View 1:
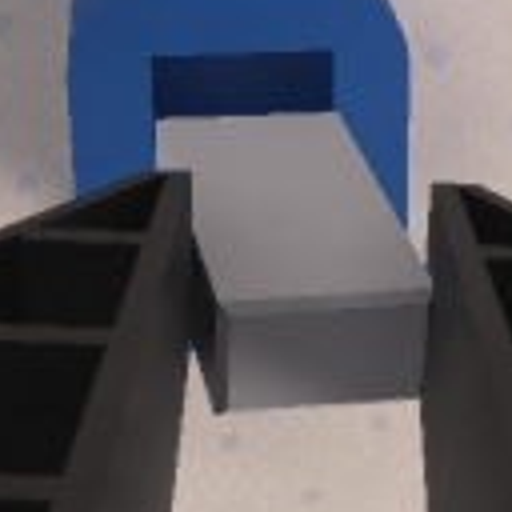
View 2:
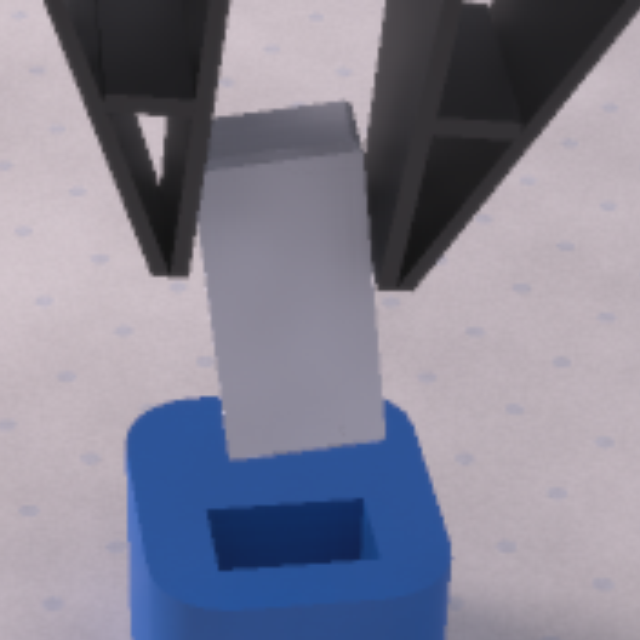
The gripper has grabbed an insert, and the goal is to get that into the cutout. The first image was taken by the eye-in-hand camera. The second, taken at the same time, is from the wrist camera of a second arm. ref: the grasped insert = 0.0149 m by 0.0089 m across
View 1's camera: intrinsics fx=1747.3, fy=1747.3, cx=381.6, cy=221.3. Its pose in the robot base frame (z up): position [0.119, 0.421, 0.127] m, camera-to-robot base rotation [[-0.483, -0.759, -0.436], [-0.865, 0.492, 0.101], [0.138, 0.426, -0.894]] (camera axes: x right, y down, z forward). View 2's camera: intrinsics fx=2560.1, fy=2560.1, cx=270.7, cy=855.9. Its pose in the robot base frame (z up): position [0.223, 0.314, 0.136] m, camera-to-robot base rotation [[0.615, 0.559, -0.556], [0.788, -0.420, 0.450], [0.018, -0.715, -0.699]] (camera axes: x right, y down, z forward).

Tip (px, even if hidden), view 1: (244, 161)
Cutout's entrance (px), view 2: (292, 534)
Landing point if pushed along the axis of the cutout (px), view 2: (300, 533)
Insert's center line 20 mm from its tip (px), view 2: (283, 242)
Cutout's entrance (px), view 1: (243, 106)
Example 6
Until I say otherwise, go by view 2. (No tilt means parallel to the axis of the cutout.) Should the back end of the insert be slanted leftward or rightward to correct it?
It should be slanted rightward.
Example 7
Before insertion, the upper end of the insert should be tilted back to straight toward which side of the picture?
Right
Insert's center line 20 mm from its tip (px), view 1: (294, 278)
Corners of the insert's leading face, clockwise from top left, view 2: (230, 417), (368, 398), (377, 441), (236, 460)
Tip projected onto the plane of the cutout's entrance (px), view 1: (235, 106)
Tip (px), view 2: (303, 429)
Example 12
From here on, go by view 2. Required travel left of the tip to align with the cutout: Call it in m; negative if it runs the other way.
0.0008
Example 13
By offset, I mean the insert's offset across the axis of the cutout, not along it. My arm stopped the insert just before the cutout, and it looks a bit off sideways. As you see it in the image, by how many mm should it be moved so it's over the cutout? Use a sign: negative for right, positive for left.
+0.8 mm
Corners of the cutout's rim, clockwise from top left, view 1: (150, 56), (333, 49), (333, 154), (155, 162)
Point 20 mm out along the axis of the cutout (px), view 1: (261, 199)
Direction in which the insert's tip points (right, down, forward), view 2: [0.10, 0.73, 0.68]
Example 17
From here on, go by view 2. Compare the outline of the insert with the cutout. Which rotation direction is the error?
Clockwise
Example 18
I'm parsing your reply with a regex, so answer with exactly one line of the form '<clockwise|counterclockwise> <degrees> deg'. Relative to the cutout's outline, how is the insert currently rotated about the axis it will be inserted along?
clockwise 2.9 deg
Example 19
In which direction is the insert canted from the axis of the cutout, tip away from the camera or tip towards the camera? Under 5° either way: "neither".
neither
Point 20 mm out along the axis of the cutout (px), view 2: (297, 362)
